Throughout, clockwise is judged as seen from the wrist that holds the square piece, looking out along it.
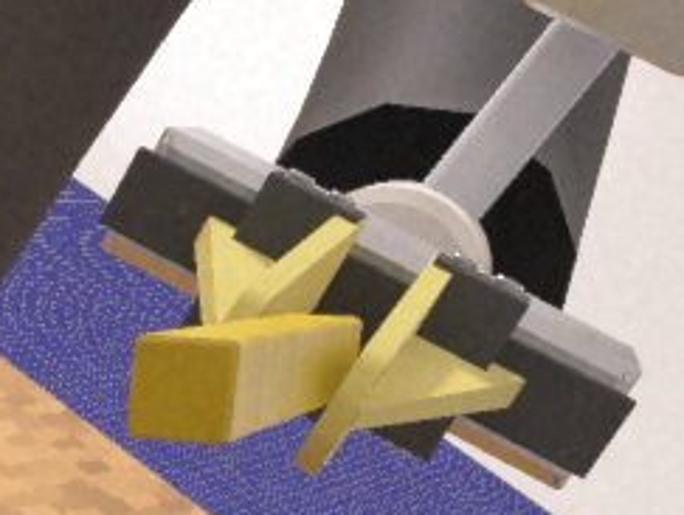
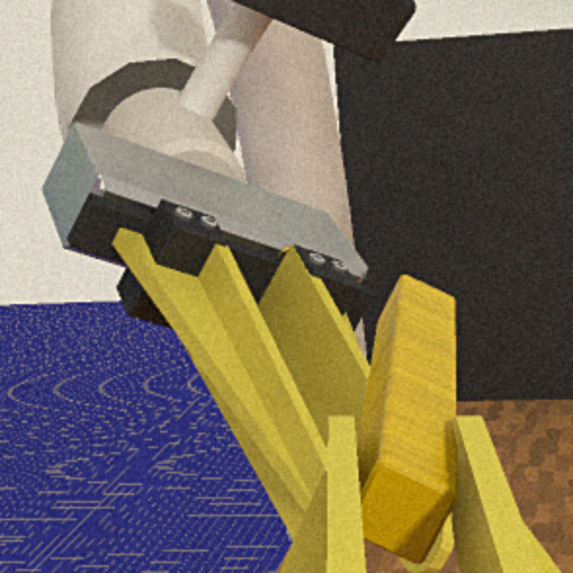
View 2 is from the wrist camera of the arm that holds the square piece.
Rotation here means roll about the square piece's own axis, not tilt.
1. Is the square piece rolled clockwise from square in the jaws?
Yes

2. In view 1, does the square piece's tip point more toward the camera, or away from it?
Toward

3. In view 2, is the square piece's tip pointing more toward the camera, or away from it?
Away

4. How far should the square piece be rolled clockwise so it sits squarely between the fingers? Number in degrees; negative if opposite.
-25
